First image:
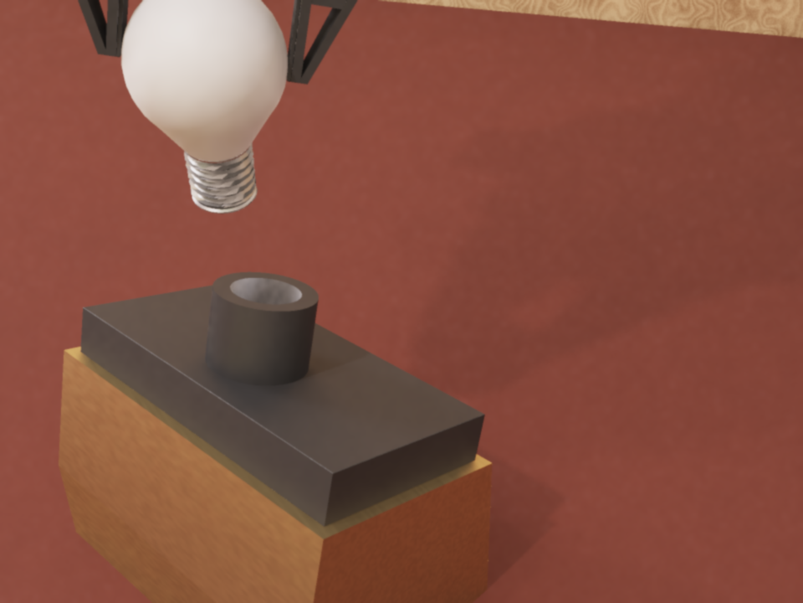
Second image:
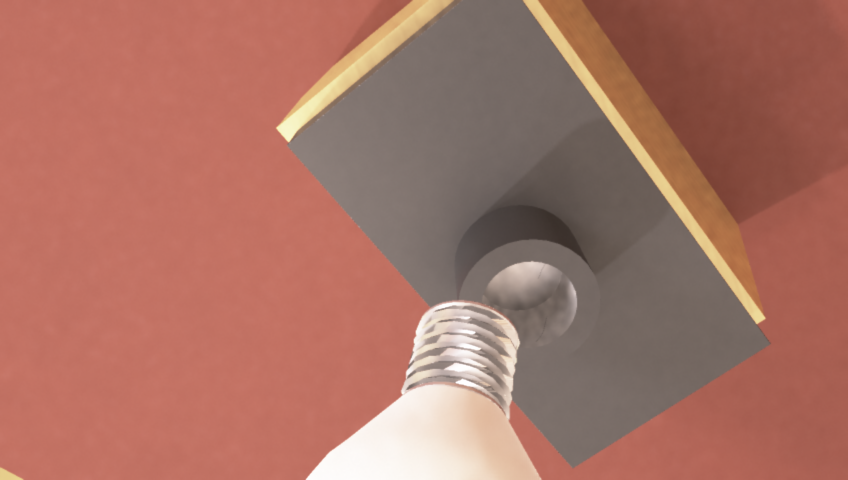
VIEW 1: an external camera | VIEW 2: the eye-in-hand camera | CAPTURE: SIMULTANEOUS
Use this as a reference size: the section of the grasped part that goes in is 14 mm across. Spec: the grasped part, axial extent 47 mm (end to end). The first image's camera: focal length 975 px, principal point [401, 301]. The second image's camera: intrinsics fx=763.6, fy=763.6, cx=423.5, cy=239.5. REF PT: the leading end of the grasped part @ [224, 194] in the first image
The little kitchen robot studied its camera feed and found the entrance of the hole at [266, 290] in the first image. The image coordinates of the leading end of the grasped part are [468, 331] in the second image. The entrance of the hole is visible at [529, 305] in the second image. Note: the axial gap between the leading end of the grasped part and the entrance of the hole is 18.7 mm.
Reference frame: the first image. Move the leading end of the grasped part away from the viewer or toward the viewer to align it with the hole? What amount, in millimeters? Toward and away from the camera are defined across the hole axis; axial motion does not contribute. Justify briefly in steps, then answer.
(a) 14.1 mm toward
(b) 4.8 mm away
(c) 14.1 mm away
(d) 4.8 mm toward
The first image: leading end at [224, 194], hole at [266, 290]
The second image: leading end at [468, 331], hole at [529, 305]
Let g be the gap along the axis, d the offset away from the first image's camera, and s the offset to the right in the first image
s ≈ -11.0 mm
In the first image it looks 19.1 mm out along the axis: 0.94 g + 0.35 d + 0.01 s = 19.1
In the second image it looks 1.2 mm out along the axis: 0.45 g - 0.84 d + 0.29 s = 1.2
Solving: g = 18.7 mm, d = 4.8 mm
=> d
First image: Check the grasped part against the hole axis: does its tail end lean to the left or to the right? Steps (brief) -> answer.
Leading end at [224, 194]
30 mm back along its center line: [207, 70]
If it were straight, that would be at [239, 50]
The difference has a component of 27.7 px to the left
At about 5.23 px/mm, that's 27.7 / 5.23 = 5.3 mm
Its tail end leans asin(5.3 / 30) = 10° that way, so its leading end points to the right
=> Left
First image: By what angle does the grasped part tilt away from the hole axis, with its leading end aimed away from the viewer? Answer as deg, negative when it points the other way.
24
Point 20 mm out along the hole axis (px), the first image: [277, 201]
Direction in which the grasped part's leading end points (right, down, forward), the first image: [-0.02, 0.71, 0.71]
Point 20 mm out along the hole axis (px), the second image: [547, 370]
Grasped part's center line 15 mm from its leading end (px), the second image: [450, 426]
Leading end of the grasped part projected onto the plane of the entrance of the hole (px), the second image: [462, 276]
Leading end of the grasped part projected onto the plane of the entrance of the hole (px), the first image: [216, 277]
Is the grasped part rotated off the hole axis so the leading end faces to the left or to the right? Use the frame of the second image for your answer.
Right
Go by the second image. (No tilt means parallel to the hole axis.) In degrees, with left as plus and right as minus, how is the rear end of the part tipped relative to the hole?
+16°
